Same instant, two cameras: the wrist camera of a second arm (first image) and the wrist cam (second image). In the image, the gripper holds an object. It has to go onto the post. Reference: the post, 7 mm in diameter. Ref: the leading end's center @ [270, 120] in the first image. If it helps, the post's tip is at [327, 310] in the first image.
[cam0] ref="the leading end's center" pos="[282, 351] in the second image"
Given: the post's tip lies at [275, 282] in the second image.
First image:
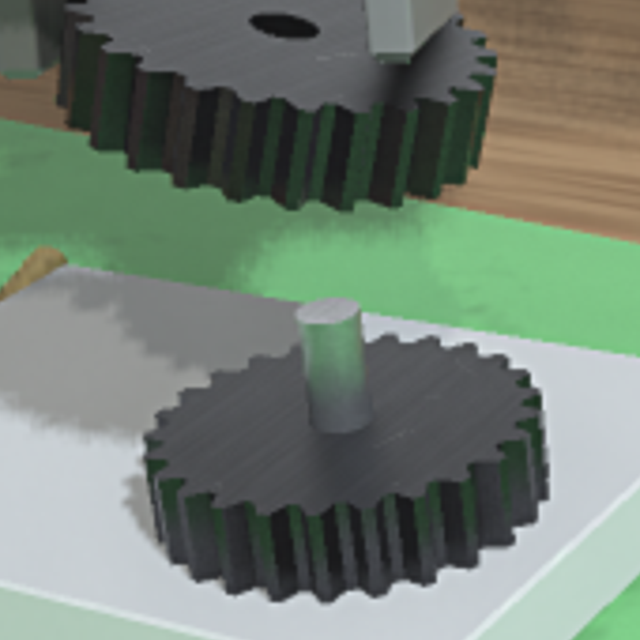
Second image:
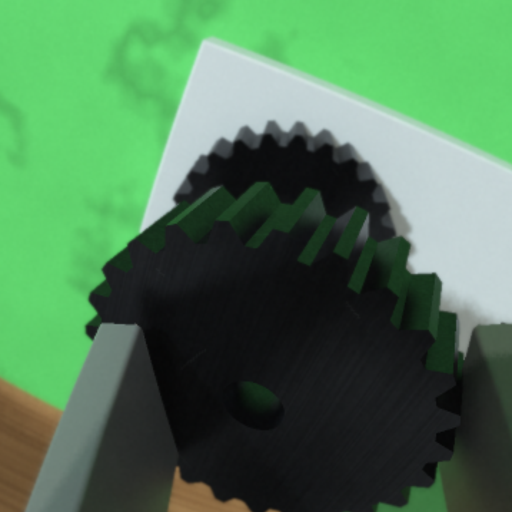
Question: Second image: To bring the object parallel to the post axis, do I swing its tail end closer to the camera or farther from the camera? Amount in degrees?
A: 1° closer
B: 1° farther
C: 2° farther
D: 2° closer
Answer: D
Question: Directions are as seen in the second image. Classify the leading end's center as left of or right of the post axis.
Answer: Right
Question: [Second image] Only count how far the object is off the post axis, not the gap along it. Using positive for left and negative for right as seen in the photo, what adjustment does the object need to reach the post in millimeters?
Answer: +2 mm
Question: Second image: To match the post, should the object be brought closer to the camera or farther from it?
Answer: Farther
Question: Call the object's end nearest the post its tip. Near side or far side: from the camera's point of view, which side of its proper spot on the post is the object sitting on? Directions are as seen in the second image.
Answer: Near side
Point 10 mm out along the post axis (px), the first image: [315, 224]
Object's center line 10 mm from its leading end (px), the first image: [284, 29]
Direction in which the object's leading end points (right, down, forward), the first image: [-0.18, 0.89, 0.41]
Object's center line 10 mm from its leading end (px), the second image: [254, 404]
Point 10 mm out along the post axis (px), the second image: [272, 316]
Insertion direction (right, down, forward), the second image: [0.00, -0.36, 0.93]
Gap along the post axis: 23 mm
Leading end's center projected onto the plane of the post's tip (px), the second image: [288, 262]
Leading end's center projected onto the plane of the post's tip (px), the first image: [300, 326]
